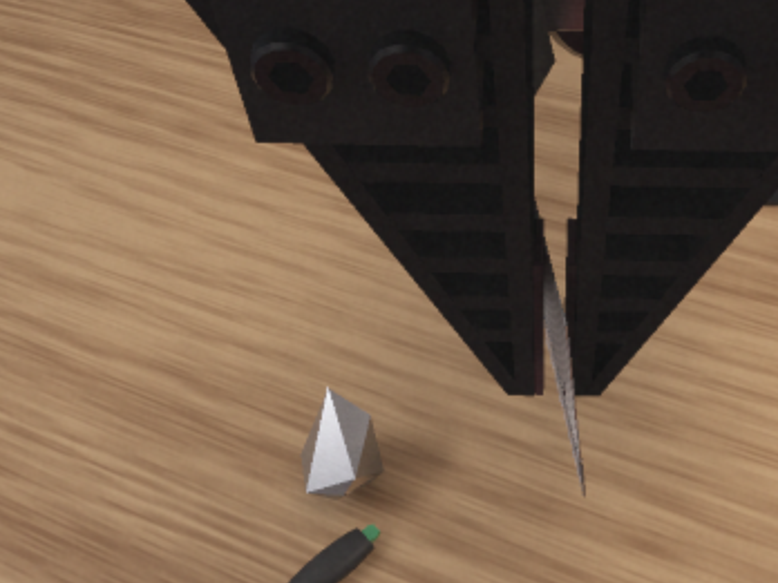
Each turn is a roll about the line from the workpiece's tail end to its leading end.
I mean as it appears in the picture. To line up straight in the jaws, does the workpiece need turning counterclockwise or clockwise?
Clockwise
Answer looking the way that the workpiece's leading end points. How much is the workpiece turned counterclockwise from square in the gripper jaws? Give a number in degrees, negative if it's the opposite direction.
12.0
